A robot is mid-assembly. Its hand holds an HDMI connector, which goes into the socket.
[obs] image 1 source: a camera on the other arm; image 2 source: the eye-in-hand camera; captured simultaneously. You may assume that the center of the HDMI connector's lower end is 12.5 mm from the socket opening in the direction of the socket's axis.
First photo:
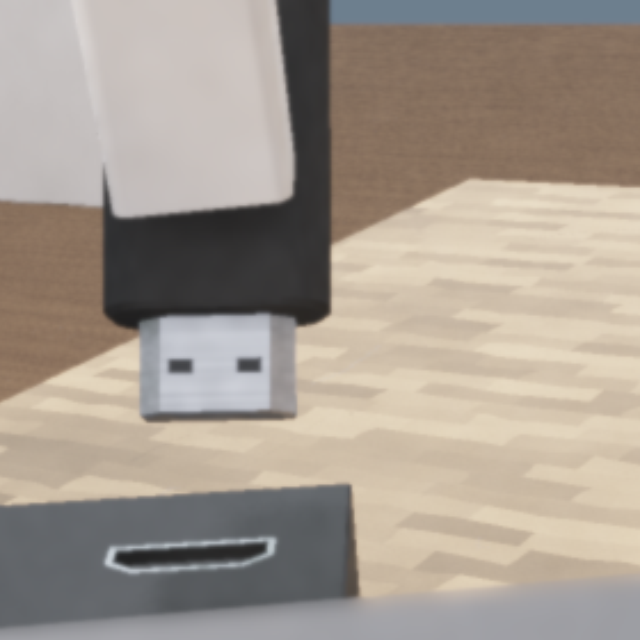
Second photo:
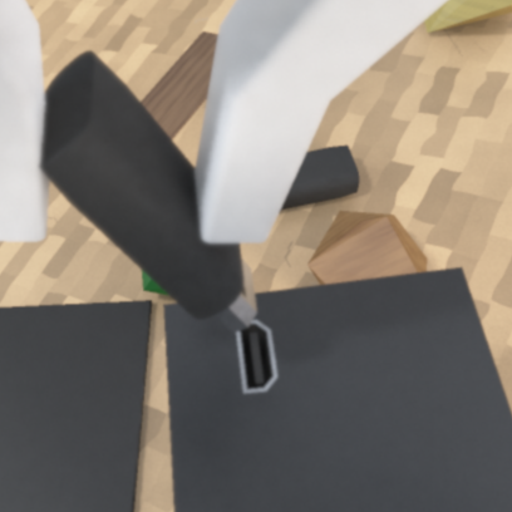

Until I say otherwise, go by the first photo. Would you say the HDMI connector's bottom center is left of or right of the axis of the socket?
Right
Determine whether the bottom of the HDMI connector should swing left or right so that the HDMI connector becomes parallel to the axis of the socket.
Right
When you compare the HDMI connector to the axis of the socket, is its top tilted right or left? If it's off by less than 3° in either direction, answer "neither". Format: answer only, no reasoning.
Right
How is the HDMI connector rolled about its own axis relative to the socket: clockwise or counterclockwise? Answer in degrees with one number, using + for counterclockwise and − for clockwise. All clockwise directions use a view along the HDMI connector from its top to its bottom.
0
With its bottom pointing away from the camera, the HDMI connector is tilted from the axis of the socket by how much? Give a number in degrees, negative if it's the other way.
-28
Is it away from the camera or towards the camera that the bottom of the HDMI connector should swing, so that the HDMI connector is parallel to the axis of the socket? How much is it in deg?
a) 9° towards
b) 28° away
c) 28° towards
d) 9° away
b
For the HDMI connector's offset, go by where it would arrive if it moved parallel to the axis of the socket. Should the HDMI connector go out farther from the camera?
No
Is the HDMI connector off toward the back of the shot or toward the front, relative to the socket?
Toward the back
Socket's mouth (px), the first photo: [189, 556]
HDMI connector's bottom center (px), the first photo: [217, 417]
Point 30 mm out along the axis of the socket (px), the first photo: [152, 234]
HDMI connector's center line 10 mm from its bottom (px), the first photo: [217, 307]
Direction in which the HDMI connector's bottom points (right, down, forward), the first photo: [0.00, 1.00, -0.04]
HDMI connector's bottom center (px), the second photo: [242, 296]
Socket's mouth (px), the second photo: [256, 355]
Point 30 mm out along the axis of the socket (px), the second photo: [258, 236]
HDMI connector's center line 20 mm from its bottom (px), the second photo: [175, 224]
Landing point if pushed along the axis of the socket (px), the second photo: [243, 339]
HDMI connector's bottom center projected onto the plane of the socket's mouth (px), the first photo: [230, 545]
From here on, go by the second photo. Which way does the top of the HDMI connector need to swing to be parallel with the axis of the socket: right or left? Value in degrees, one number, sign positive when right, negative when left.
+29
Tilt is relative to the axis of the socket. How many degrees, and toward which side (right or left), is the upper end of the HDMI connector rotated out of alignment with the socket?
29° to the left
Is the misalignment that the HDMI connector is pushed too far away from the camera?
Yes
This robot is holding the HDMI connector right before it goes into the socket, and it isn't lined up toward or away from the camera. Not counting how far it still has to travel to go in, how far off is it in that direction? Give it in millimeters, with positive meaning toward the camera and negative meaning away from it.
-3.5 mm
